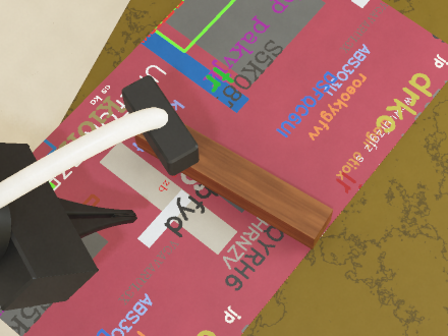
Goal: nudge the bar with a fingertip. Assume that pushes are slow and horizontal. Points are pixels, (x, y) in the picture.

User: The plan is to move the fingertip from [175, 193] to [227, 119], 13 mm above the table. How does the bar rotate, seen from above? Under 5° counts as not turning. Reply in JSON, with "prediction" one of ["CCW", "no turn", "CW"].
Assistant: {"prediction": "CW"}
